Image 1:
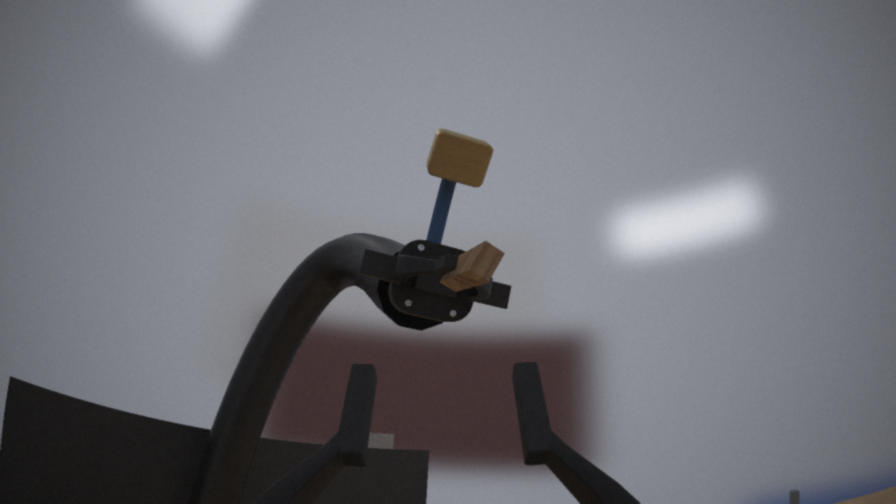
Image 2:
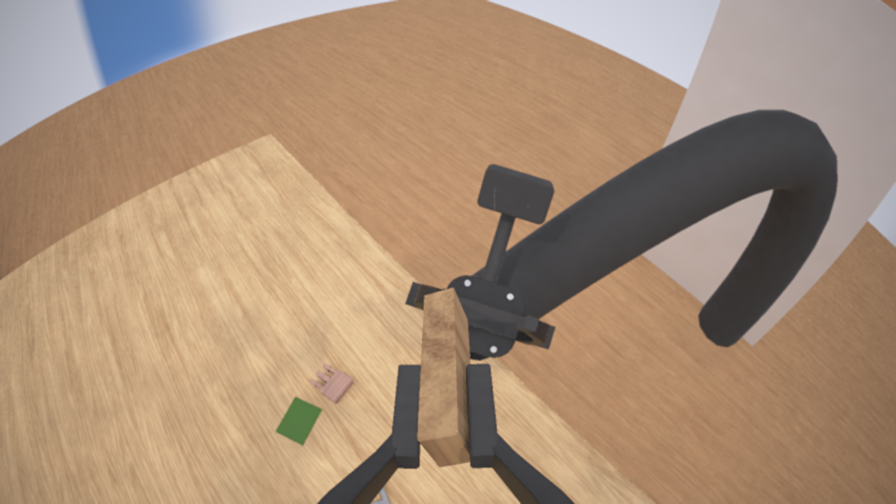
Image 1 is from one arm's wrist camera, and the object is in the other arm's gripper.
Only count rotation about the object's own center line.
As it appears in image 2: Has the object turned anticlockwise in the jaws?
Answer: yes
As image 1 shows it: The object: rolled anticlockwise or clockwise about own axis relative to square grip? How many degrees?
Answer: 19° clockwise
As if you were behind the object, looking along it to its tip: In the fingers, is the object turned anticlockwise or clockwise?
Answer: anticlockwise
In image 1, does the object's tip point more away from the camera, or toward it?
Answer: toward
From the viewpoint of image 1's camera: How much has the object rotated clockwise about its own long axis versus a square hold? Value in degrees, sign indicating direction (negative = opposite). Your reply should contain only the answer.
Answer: 19
